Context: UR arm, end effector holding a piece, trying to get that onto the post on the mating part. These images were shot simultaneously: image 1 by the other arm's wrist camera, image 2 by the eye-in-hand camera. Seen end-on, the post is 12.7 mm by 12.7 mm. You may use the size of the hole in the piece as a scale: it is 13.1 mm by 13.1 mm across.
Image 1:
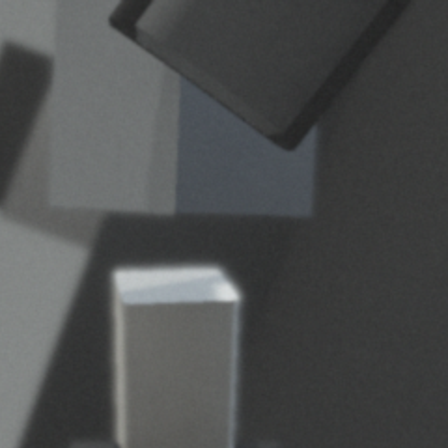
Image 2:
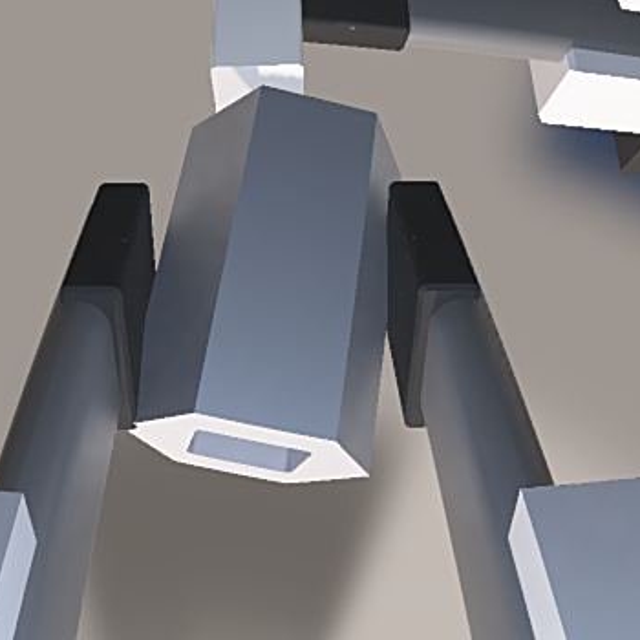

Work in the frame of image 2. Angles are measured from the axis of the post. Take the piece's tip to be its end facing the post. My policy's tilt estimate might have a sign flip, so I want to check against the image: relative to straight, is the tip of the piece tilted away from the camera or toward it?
The tip is tilted away from the camera.
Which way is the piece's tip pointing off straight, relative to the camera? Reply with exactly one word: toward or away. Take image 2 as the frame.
away
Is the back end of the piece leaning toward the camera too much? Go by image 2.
Yes
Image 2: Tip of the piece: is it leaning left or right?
Right.
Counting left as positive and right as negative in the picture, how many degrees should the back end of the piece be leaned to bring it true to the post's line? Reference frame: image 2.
-10°
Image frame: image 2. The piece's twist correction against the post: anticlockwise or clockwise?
The twist correction is anticlockwise.
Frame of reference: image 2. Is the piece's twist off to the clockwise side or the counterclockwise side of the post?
clockwise
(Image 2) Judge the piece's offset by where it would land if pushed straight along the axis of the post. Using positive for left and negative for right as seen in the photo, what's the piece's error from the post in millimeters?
-5.4 mm
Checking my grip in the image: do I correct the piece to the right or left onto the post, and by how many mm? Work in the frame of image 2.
Left, 5.4 mm
